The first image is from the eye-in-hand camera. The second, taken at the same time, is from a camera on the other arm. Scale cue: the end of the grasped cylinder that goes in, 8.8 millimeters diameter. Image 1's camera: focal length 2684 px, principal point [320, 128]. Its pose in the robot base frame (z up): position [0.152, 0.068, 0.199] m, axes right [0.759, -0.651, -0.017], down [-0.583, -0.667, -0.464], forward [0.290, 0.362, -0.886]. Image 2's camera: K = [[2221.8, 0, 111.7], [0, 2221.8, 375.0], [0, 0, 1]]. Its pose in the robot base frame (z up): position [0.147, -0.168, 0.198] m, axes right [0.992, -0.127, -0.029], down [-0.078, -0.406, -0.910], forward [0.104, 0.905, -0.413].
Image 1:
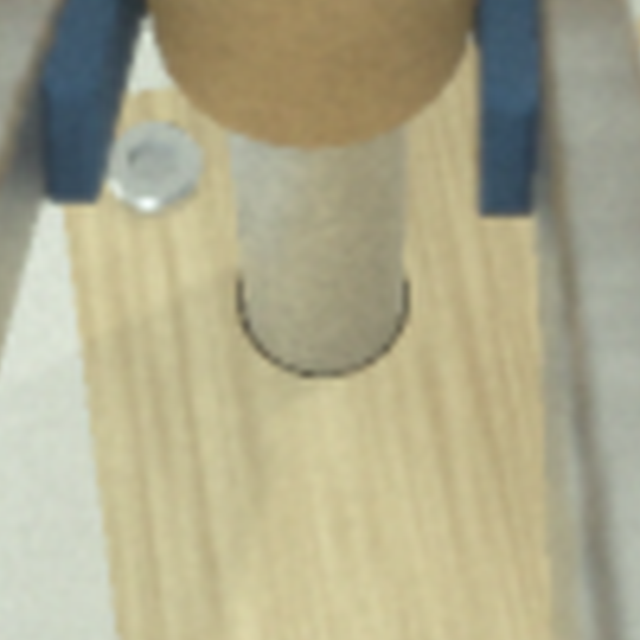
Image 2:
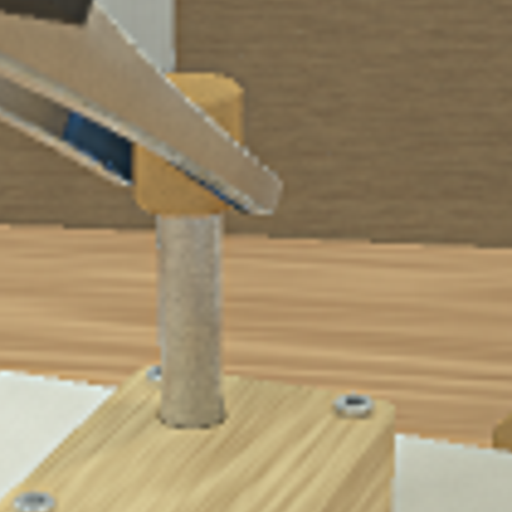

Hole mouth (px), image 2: [192, 415]
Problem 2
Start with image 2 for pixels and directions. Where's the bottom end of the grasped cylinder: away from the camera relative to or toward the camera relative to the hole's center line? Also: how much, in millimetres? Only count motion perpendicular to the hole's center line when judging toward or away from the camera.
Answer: Toward, 0.2 mm
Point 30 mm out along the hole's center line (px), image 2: [189, 218]
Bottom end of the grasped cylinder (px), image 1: [324, 300]
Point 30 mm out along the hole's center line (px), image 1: [312, 31]
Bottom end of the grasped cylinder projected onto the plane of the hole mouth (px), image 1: [324, 301]
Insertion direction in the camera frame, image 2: [0.03, 0.91, 0.41]
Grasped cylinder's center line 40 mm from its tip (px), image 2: [187, 148]
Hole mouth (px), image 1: [323, 297]
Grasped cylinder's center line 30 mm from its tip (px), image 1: [313, 37]
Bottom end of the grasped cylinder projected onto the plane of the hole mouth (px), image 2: [192, 416]
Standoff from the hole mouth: 0.2 mm
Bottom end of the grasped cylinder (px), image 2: [192, 414]
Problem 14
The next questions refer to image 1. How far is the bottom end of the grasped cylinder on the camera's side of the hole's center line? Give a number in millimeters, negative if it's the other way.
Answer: 0.2
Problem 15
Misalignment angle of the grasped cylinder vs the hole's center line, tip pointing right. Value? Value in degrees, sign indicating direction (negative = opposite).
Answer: 0
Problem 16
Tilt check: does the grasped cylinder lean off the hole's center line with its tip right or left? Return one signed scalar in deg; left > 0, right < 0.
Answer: 0
